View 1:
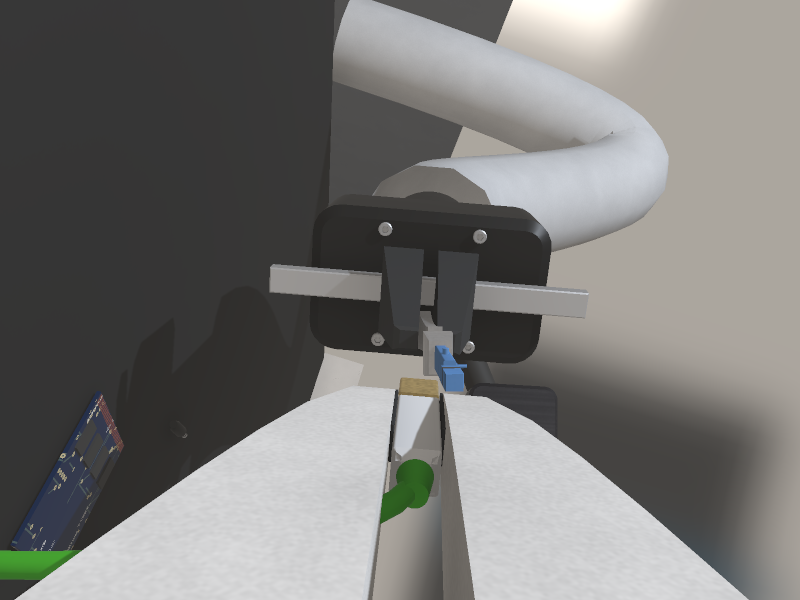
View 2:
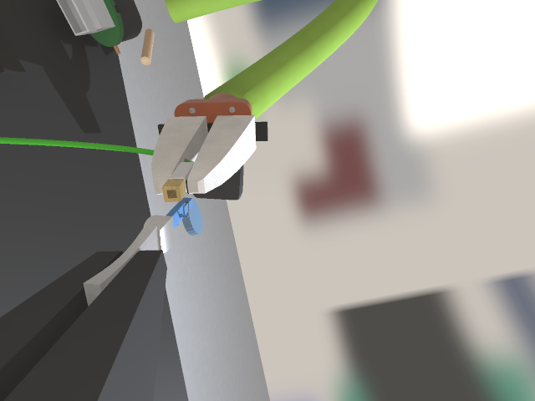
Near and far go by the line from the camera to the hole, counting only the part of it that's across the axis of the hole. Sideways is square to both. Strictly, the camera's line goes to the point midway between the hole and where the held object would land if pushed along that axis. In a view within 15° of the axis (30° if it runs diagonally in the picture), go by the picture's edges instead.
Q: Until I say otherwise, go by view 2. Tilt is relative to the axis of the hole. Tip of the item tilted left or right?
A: Right

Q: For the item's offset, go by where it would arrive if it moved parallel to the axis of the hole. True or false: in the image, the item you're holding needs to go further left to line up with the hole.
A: True
